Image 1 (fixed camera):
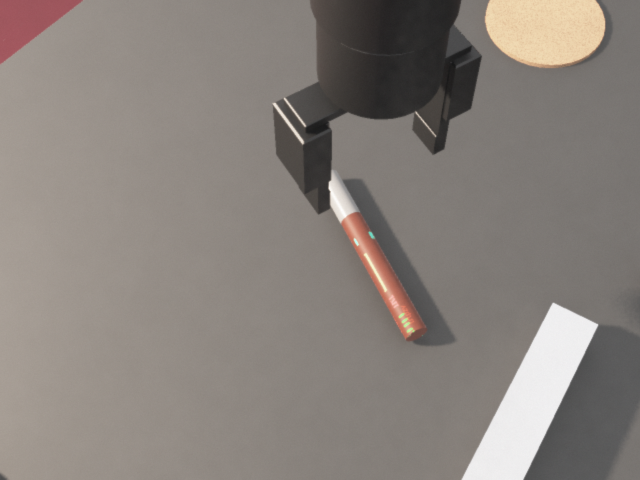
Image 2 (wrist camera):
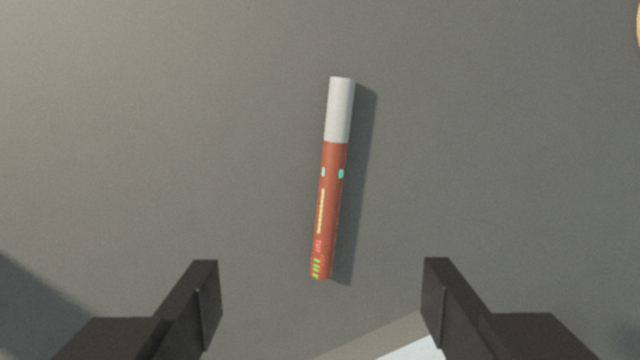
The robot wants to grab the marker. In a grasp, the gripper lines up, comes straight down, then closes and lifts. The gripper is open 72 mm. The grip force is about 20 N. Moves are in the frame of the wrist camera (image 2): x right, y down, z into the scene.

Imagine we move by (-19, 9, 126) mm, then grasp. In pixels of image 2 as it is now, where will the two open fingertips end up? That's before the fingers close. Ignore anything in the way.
(246, 244) and (344, 243)

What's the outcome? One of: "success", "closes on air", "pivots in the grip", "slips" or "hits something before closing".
success

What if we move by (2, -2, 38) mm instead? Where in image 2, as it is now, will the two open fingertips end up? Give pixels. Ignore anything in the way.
(248, 258) and (401, 256)

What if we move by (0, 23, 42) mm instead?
(246, 307) and (395, 305)

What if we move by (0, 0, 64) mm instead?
(255, 250) and (386, 248)
